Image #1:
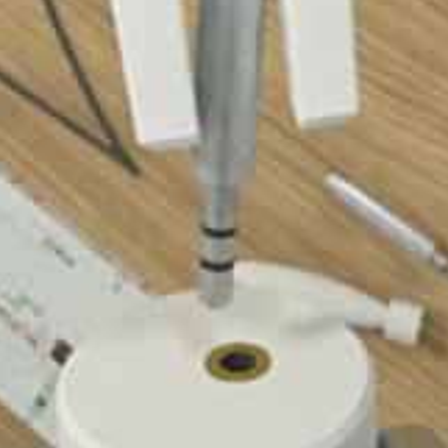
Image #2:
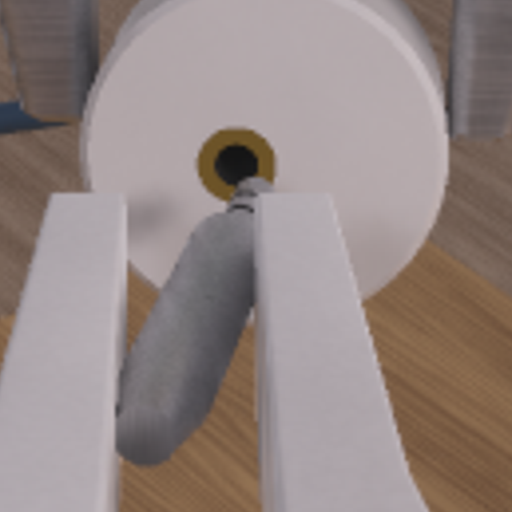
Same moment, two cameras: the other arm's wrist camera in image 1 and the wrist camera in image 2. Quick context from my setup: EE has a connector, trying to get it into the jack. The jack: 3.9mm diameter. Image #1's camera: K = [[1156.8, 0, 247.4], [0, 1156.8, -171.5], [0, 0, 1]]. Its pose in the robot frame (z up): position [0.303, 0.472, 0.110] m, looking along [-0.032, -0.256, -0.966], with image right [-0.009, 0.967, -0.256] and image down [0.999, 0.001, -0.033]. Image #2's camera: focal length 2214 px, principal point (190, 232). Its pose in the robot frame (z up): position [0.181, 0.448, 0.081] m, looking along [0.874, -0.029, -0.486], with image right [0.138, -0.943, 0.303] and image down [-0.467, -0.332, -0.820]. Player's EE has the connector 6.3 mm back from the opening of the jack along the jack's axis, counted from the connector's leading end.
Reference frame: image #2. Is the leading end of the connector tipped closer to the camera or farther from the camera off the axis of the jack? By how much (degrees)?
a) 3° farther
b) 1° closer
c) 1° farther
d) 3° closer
d

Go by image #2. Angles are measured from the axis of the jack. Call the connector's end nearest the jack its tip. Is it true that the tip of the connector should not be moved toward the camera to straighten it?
Yes

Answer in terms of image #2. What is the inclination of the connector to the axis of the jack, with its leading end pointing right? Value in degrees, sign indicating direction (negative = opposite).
+5

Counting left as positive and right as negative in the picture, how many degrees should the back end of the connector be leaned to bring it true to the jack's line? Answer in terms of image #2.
-5°

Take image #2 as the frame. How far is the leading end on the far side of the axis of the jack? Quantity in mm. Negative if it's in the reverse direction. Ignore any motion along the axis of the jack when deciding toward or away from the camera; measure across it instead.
+0.3
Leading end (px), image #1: (214, 303)
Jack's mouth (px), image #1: (237, 362)
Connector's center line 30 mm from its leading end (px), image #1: (231, 17)
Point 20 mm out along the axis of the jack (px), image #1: (230, 177)
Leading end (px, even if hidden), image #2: (256, 194)
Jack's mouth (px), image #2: (236, 165)
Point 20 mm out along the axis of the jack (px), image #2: (220, 237)
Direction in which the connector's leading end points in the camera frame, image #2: [0.18, -0.34, 0.92]
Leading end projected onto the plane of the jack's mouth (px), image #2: (260, 173)
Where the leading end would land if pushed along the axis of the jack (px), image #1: (217, 360)
